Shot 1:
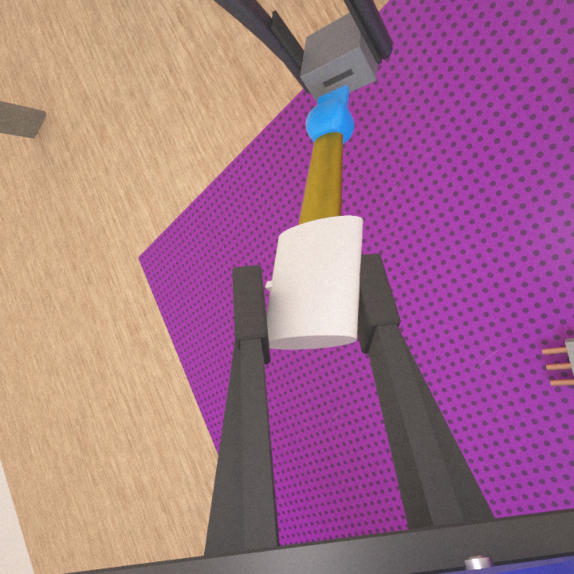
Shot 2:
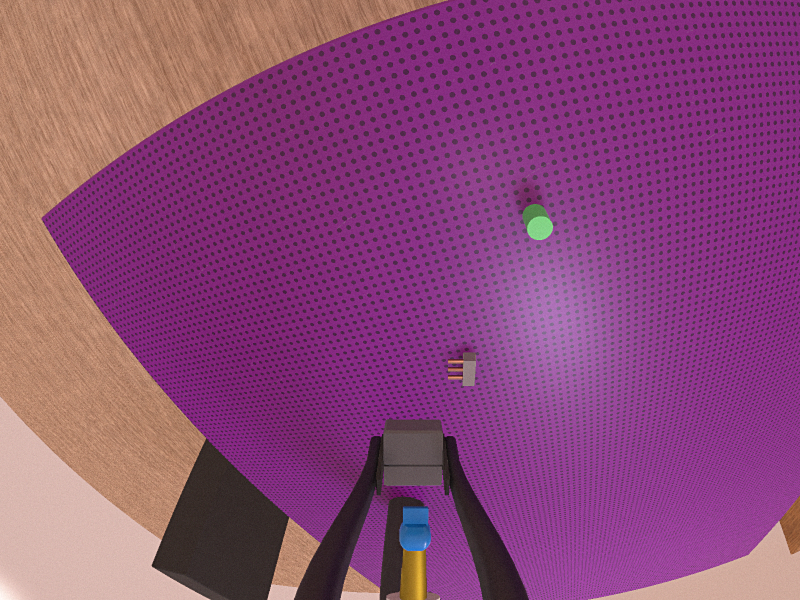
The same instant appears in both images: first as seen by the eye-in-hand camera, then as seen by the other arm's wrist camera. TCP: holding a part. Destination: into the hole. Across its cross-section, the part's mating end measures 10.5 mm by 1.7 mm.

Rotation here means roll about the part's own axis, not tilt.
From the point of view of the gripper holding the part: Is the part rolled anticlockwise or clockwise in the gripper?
anticlockwise
